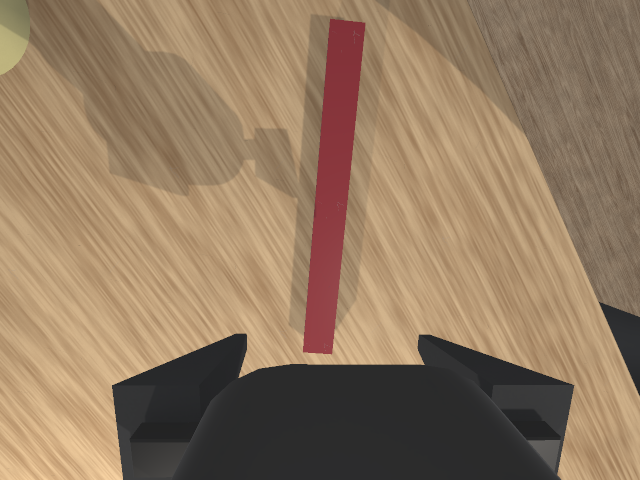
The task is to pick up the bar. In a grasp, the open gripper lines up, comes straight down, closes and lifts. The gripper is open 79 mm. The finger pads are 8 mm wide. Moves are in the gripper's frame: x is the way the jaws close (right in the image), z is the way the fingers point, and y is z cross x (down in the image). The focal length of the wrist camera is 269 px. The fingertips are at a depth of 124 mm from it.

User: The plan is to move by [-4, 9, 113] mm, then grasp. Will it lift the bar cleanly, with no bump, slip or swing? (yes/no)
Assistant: yes

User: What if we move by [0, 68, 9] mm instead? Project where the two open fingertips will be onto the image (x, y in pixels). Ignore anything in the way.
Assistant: [254, 449] and [401, 448]

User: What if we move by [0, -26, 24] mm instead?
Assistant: [256, 270] and [404, 272]
